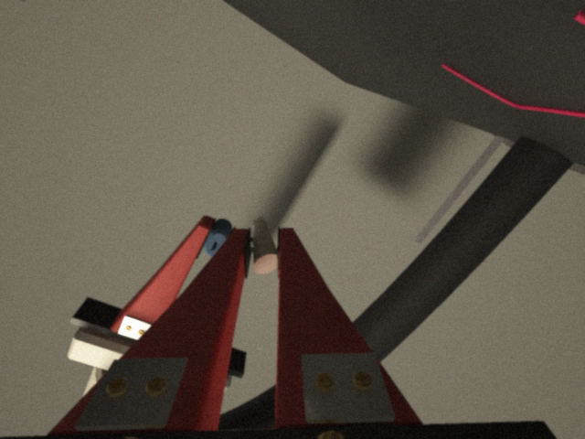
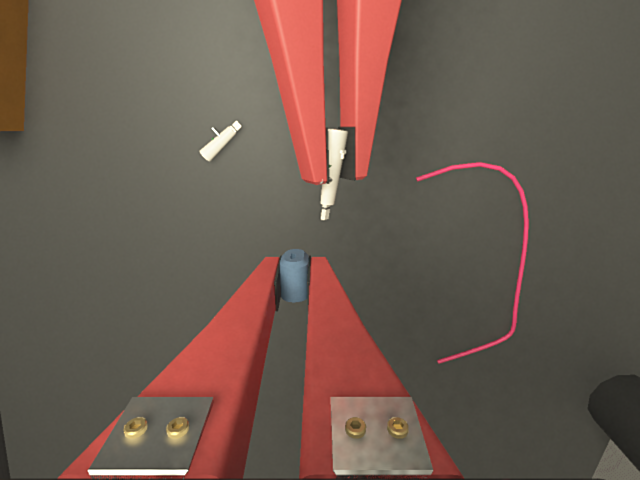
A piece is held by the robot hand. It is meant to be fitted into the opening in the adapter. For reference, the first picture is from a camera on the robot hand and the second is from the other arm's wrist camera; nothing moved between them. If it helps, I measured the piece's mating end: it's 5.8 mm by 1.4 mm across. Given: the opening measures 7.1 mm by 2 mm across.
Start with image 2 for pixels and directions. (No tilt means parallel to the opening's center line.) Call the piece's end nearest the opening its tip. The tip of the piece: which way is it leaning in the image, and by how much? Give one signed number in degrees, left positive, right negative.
7°
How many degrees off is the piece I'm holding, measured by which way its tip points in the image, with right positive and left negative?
-7°
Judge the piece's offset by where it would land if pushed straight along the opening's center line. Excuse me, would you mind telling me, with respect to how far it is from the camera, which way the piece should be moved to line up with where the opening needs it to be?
Nearer the camera
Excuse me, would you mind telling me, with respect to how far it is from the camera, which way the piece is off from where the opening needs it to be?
Too far from the camera
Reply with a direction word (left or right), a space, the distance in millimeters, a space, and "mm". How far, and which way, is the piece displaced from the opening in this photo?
right 13.8 mm
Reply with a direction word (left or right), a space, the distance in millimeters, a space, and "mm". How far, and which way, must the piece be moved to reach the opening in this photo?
left 13.8 mm
